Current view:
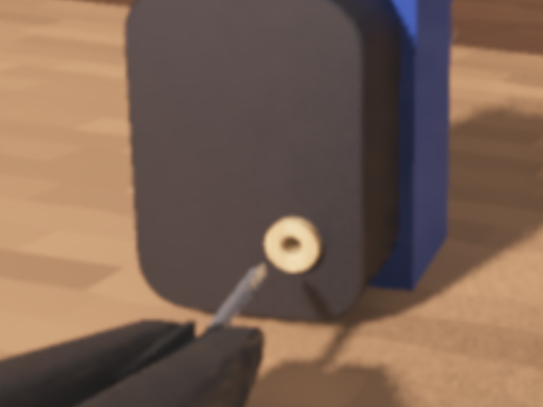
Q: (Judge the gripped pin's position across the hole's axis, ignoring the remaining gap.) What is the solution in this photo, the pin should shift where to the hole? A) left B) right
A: B
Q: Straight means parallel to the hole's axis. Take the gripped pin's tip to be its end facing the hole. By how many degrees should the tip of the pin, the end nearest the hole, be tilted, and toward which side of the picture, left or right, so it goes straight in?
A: 2.5° to the right
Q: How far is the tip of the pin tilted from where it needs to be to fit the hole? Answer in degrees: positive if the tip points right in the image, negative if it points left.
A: -2.5°
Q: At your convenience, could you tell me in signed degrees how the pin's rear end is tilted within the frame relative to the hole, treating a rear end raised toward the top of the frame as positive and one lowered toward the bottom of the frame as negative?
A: -2.4°
